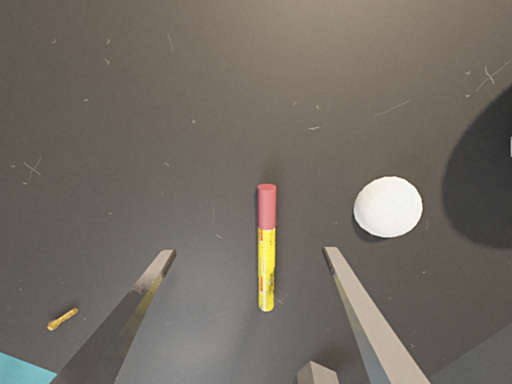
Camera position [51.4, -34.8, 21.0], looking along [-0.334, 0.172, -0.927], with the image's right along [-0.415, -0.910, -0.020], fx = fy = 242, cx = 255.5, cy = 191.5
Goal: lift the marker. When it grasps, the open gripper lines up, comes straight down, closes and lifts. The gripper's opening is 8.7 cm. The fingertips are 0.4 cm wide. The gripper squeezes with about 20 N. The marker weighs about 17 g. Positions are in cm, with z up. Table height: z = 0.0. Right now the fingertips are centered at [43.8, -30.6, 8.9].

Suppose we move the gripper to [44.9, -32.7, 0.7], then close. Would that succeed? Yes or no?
No

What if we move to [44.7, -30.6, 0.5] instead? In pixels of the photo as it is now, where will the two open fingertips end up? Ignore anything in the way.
[201, 188] and [297, 186]

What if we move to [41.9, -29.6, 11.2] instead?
[164, 310] and [324, 308]

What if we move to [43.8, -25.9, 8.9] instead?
[113, 276] and [250, 274]

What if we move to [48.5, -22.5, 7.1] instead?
[44, 222] and [173, 219]

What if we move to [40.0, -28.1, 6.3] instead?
[185, 279] and [298, 277]

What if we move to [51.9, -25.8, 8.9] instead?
[17, 165] and [181, 159]

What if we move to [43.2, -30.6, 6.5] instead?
[192, 238] and [316, 235]

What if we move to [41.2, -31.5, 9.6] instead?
[207, 287] and [353, 285]
